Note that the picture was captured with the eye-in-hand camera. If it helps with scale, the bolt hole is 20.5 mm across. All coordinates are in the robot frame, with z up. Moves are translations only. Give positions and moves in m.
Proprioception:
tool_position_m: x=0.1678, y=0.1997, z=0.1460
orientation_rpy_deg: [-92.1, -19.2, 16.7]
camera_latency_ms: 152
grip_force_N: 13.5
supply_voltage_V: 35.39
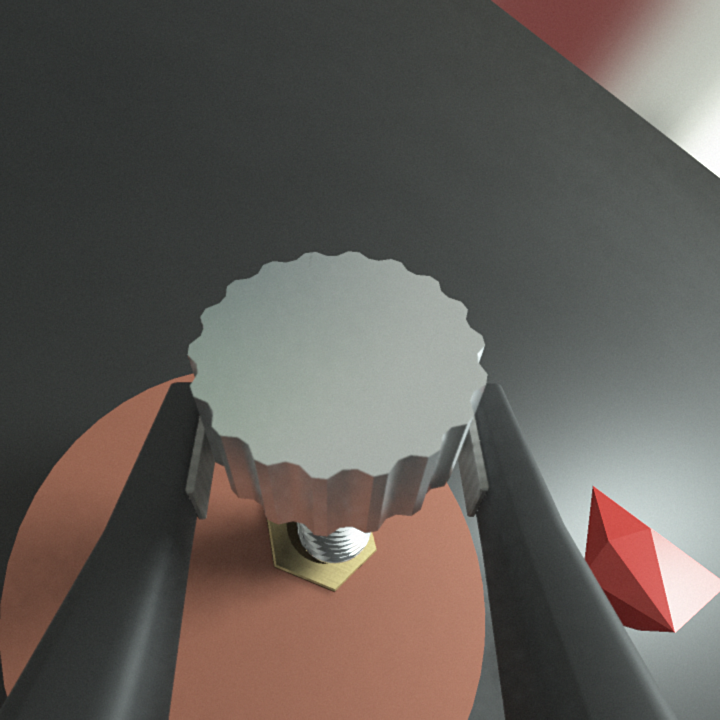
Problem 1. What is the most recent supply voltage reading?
35.39 V

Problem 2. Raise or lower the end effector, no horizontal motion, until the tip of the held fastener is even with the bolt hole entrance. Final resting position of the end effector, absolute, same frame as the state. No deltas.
x=0.1678, y=0.1997, z=0.1417
